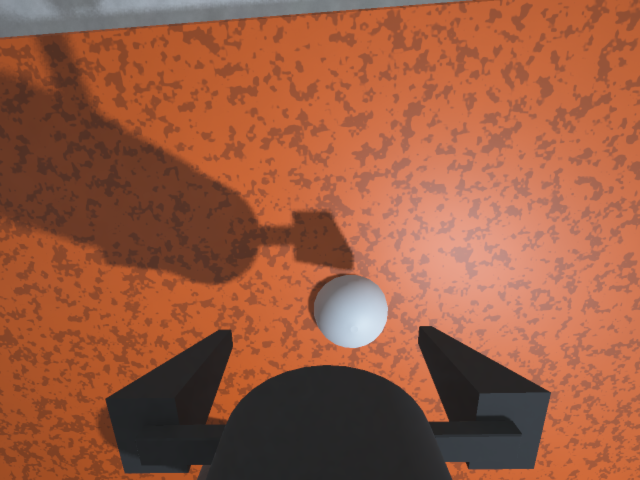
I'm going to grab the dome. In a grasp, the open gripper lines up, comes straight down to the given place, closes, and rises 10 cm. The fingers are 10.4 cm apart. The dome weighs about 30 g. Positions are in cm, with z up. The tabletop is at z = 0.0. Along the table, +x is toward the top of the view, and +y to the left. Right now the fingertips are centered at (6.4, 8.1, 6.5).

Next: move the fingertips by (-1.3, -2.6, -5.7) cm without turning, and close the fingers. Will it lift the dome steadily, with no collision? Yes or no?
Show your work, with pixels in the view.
Open fingertips: (289, 308) and (426, 305)
Their height above the table: 0.8 cm
Way in: clear.
The fingers overlap it by 2.1 cm from their tips.
Width at the pads: 5.4 cm
Once gripped, the pads press on it about 15° from head-on.
Weight: about 30 g
Center of mass: (351, 316), 0.6 cm horizontally from the middle of where it's gripped
The pads can hold that.
Answer: Yes
